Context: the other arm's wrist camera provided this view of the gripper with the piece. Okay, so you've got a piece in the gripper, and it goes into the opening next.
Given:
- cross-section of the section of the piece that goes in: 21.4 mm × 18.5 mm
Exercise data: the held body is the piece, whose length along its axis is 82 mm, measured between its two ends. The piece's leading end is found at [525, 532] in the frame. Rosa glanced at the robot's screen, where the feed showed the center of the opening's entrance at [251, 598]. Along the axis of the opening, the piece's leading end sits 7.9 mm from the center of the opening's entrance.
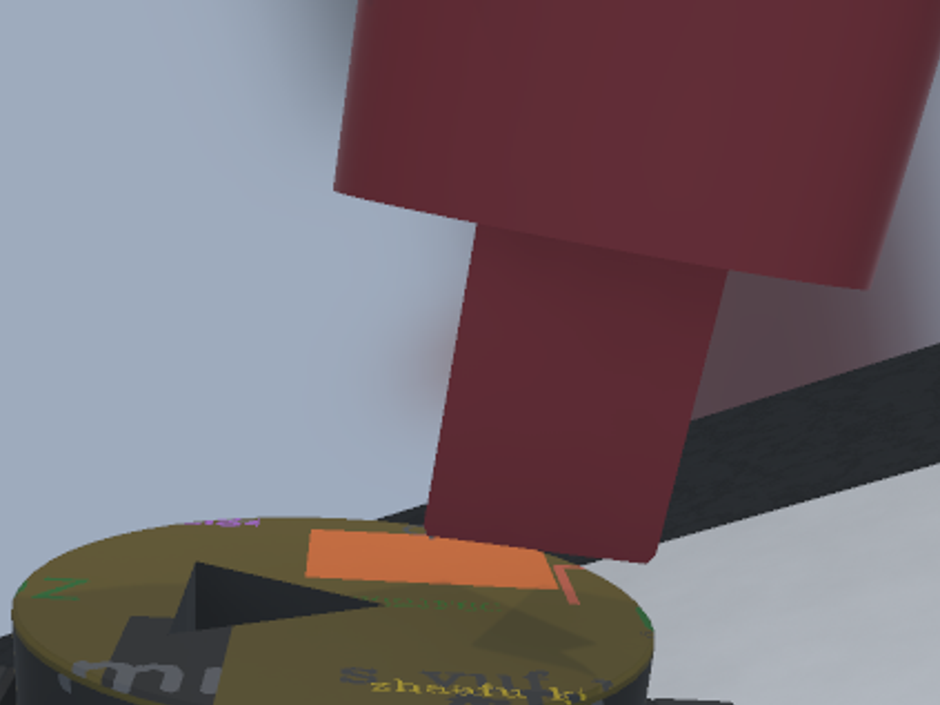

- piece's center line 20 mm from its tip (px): [572, 308]
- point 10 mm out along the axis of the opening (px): [253, 494]
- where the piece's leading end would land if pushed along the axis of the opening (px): [517, 613]
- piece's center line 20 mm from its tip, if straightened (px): [550, 305]
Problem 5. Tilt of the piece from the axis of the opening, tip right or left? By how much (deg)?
6° left
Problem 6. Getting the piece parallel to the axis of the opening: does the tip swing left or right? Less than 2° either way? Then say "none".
right
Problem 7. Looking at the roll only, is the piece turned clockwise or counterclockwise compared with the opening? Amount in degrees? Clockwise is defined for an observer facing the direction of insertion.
25° clockwise
